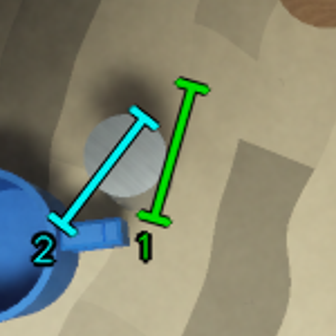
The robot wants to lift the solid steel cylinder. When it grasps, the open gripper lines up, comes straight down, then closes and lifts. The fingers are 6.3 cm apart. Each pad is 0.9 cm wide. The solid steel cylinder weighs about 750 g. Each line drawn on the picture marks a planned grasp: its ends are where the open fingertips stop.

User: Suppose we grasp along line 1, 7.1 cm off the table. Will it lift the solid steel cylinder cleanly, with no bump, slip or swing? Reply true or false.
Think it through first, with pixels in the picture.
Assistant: Open fingertips: (154, 218) and (192, 86)
Way in: clear.
The fingers overlap it by 2.7 cm from their tips.
They only catch its edge, so the first finger pushes it aside.
Answer: false
